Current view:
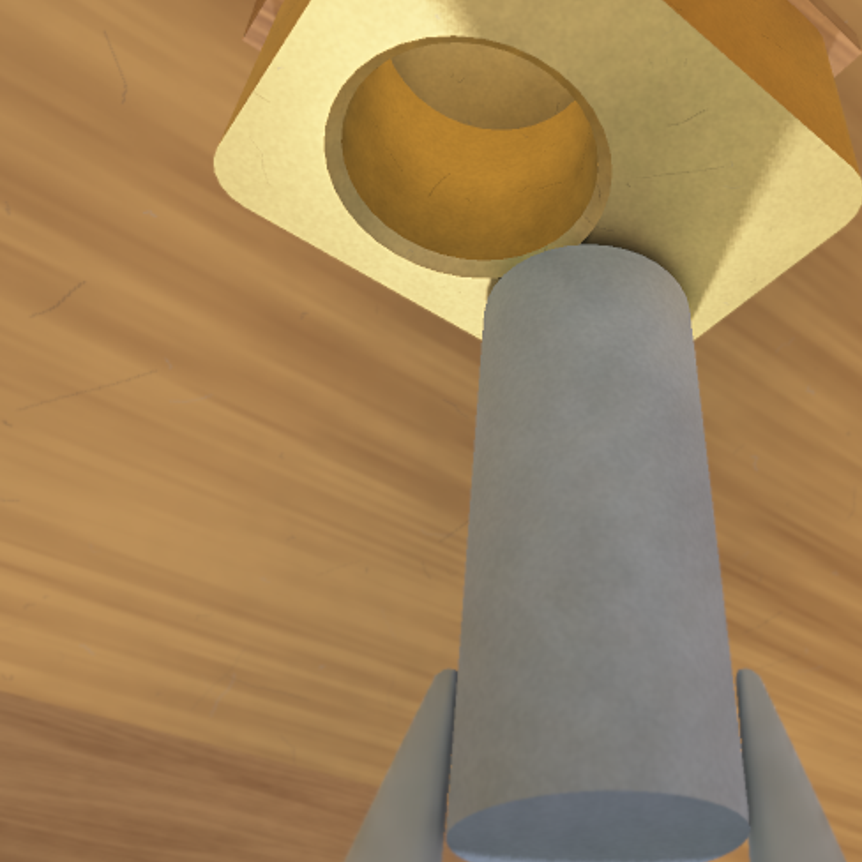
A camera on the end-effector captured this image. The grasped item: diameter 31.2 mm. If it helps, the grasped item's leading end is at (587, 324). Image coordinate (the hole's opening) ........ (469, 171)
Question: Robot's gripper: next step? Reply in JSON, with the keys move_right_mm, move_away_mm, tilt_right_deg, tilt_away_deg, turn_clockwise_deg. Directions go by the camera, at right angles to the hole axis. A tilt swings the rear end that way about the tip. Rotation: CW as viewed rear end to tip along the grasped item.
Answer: {"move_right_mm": -18.1, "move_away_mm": -24.2, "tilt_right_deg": -2, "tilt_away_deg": -1, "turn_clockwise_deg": 0}

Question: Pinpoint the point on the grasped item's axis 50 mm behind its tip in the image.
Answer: (594, 623)

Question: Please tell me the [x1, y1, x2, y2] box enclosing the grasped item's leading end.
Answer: [483, 244, 689, 391]

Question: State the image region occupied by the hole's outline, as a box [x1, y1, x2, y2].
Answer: [339, 51, 597, 268]

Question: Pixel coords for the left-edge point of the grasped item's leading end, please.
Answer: (483, 317)

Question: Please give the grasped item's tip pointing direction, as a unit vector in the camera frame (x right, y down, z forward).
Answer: [-0.03, -0.78, 0.62]

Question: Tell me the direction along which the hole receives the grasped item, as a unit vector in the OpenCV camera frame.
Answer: [0.00, -0.77, 0.63]

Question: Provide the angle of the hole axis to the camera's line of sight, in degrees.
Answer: 36°

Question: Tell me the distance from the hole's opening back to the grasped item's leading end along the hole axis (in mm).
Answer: 2 mm

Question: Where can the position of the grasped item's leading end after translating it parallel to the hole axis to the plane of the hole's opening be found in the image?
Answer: (587, 316)

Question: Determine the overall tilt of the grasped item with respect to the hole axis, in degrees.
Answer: 2°
